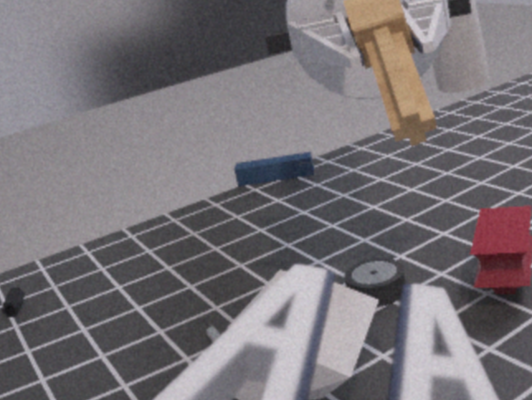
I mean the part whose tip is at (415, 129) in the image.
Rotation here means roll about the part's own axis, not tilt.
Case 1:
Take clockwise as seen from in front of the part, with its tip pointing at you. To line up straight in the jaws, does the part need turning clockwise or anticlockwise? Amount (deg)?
clockwise, 8 deg
